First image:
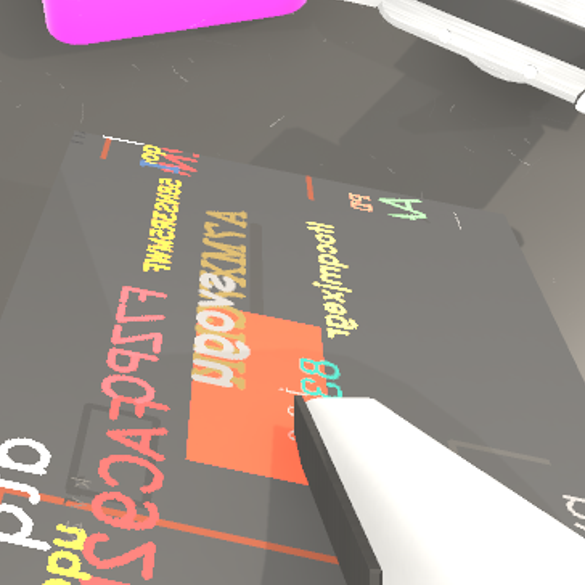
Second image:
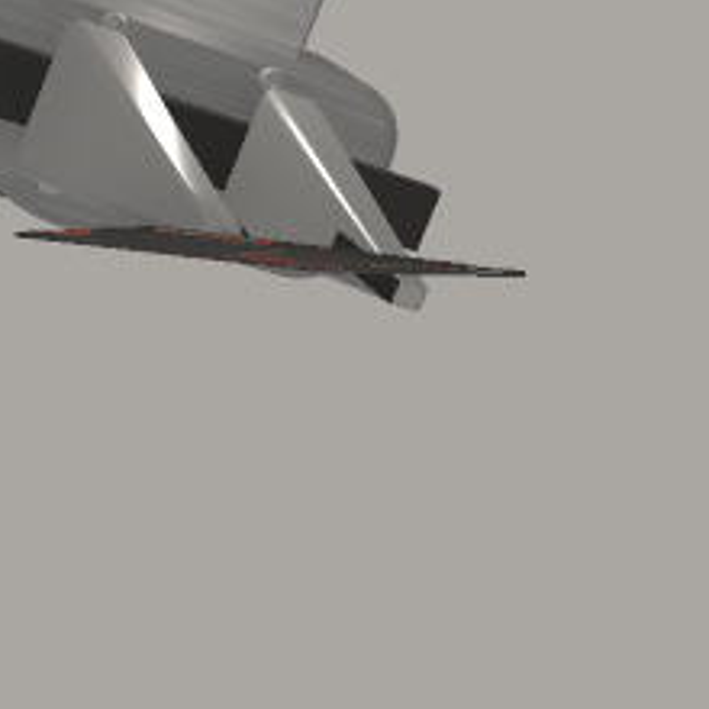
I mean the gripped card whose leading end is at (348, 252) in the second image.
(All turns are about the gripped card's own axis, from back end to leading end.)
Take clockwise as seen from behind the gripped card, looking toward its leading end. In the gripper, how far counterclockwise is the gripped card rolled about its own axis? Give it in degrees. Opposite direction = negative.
-9
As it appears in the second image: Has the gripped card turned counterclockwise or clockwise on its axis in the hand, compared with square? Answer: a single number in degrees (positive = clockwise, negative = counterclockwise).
-9
